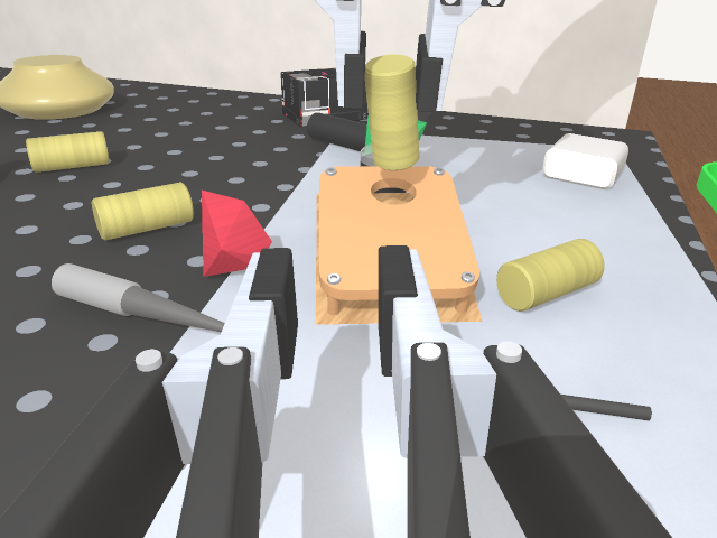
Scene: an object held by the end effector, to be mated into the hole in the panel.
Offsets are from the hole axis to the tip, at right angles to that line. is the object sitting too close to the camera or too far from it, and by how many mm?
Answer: too far from the camera, 5.6 mm
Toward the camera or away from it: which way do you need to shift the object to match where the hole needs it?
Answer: Toward
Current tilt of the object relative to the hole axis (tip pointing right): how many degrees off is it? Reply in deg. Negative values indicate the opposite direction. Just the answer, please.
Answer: 8.1
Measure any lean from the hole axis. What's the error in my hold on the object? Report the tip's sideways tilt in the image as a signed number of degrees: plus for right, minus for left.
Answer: 8.1°
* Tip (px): (396, 159)
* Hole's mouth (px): (393, 191)
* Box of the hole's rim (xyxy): [370, 178, 416, 204]
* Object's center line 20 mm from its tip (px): (393, 118)
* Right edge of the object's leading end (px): (417, 158)
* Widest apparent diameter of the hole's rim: 46 px
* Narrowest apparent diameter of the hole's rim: 26 px
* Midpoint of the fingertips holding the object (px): (389, 96)
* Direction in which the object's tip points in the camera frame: [0.10, 0.76, 0.65]
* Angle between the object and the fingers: 8.2°
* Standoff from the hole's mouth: 13.0 mm
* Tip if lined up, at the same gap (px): (395, 166)
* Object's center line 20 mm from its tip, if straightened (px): (399, 119)
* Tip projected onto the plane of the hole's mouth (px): (394, 183)
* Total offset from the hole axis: 5.6 mm
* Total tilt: 8.2°
